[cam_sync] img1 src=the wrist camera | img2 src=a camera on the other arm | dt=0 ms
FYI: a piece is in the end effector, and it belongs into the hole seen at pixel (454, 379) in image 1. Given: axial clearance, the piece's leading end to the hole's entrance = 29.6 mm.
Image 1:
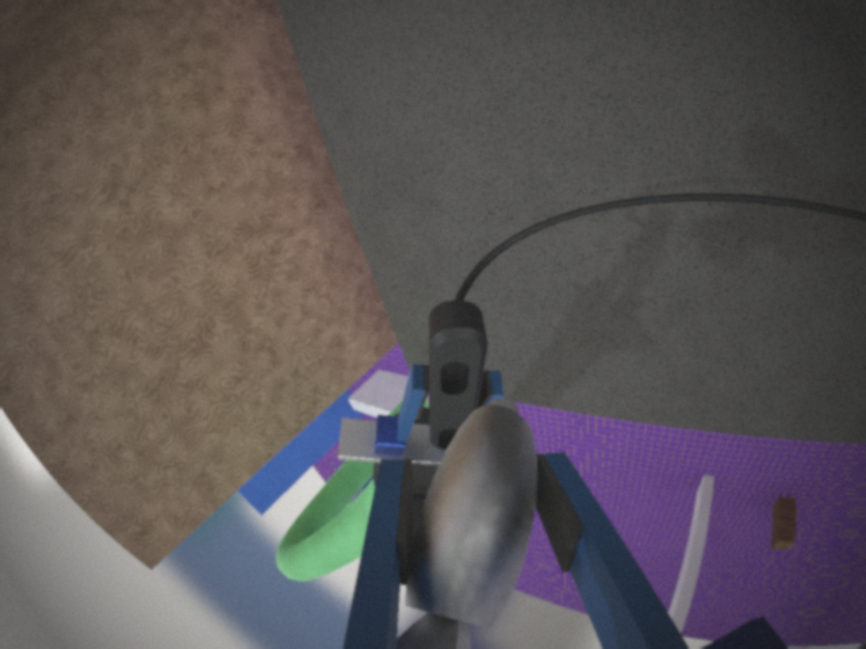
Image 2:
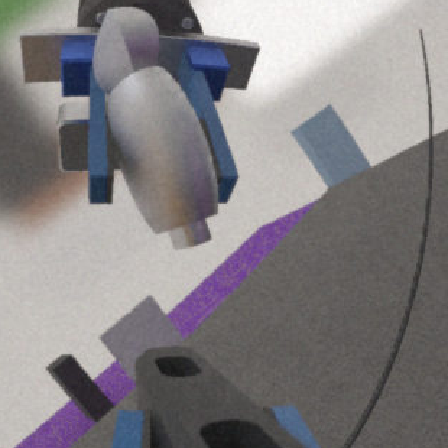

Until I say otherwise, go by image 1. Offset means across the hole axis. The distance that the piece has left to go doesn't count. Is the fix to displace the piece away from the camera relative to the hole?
Yes

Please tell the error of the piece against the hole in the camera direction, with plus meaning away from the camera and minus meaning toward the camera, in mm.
-18.2 mm

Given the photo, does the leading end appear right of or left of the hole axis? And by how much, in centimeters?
1.32 cm right

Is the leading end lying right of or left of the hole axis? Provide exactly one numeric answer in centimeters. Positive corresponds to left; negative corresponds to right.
-1.32

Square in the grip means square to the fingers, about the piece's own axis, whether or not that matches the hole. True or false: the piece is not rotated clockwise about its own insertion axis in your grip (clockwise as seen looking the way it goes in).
True

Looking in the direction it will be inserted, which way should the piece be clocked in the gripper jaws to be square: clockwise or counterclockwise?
Clockwise

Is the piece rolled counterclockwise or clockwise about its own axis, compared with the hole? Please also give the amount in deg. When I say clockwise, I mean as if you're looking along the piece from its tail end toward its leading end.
11 deg counterclockwise

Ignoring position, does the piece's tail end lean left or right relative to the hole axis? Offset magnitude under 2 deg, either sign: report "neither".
Left

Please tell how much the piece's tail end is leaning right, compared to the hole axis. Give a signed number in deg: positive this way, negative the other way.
-18
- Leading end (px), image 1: [504, 417]
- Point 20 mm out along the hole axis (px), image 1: [458, 428]
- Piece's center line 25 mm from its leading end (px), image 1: [482, 508]
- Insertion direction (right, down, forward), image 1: [-0.02, -0.67, 0.75]
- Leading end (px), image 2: [192, 244]
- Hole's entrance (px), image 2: [176, 365]
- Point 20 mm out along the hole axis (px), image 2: [175, 284]
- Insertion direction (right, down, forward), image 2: [0.03, 1.00, 0.02]
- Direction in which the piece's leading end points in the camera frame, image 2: [0.33, 0.94, 0.09]
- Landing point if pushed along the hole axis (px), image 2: [194, 344]
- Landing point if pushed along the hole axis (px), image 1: [489, 336]

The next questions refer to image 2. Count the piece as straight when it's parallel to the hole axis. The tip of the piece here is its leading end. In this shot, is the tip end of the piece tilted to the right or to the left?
It's tilted to the right.

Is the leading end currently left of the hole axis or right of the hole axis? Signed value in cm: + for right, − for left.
0.49
